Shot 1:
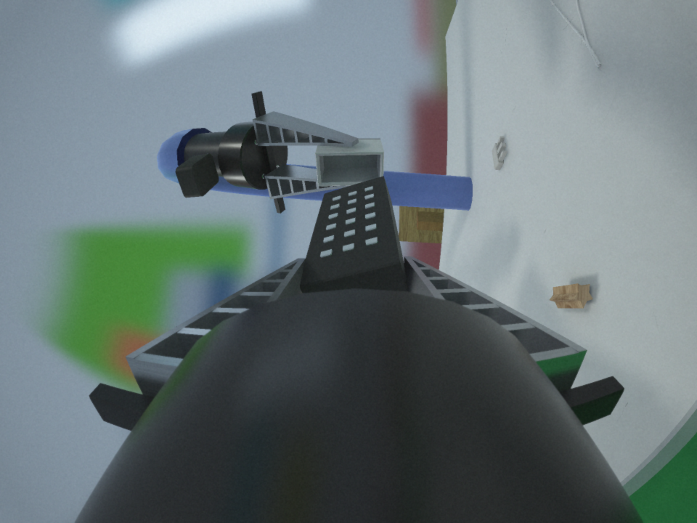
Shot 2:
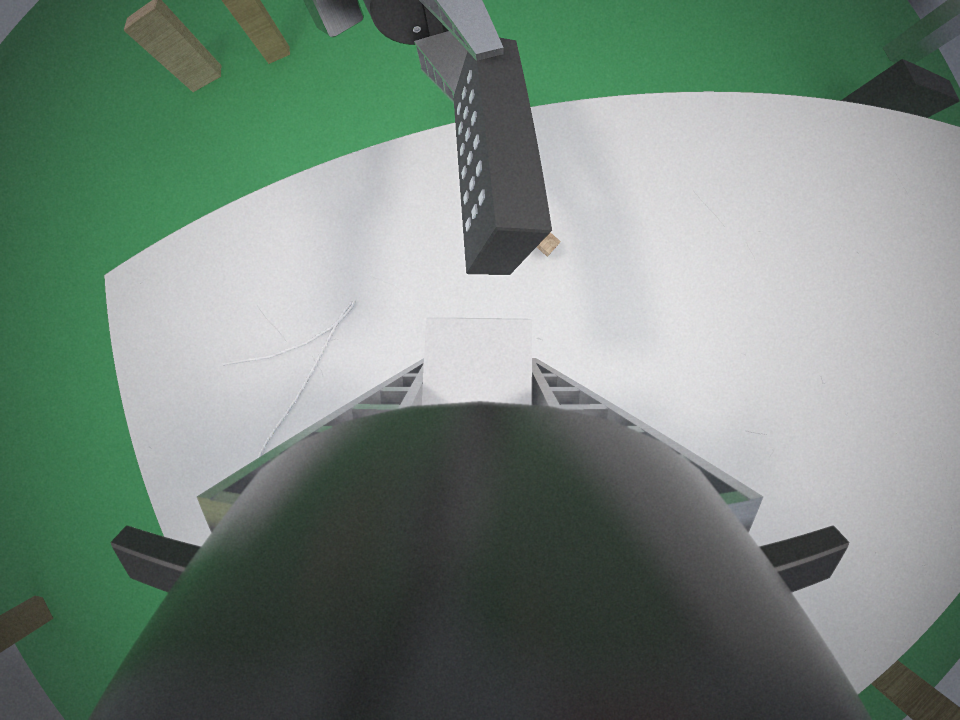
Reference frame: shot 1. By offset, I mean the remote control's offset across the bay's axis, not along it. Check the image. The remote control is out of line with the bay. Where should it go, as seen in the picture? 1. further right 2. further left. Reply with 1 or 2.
2

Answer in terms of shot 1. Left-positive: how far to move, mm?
5.1 mm

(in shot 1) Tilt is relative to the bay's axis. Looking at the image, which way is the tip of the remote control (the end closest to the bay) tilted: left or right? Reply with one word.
right

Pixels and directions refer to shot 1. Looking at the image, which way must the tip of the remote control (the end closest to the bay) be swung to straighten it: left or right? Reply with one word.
left

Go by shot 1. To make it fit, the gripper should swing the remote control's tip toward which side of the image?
Left

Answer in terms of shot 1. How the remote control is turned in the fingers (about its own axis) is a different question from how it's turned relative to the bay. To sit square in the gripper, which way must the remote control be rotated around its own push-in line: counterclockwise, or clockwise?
It must be rotated clockwise, by 17 degrees.

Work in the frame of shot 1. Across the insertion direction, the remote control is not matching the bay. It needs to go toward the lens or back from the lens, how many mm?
Toward the lens, 6.5 mm.

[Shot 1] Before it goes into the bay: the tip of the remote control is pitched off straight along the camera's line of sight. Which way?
Away from the lens

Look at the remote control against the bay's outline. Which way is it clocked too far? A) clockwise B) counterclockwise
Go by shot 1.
B

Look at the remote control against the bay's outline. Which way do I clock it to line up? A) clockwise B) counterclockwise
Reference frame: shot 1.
A
